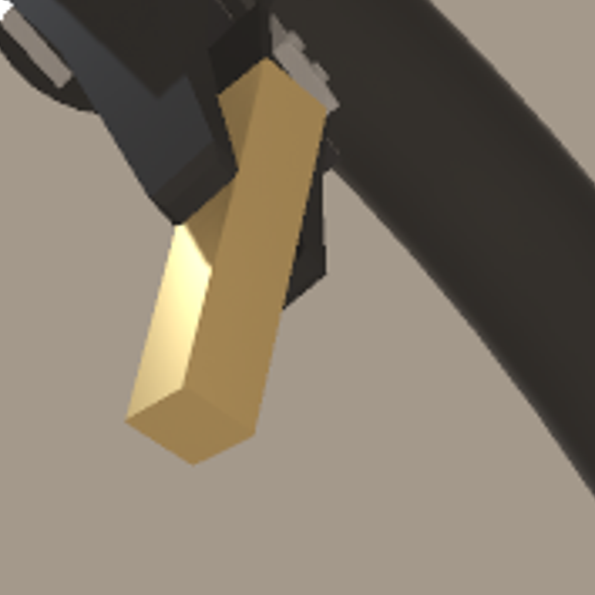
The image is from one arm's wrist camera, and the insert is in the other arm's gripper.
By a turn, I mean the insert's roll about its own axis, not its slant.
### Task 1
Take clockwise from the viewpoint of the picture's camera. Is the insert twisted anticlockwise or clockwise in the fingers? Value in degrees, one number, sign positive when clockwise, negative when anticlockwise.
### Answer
-6.8
